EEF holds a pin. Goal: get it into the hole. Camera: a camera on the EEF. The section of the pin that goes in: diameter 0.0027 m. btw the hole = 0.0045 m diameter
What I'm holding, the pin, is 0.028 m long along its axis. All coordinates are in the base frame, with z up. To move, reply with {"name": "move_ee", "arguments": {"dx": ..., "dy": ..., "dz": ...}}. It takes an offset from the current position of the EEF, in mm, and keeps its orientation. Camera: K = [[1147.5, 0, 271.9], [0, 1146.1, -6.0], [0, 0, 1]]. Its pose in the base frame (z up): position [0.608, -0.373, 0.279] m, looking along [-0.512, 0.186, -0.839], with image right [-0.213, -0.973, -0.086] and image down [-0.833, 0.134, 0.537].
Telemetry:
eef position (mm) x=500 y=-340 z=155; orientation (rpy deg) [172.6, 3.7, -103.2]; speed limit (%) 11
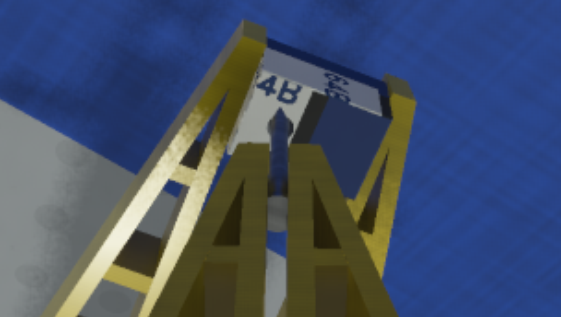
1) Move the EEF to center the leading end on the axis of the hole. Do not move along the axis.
{"name": "move_ee", "arguments": {"dx": -6, "dy": 1, "dz": 2}}
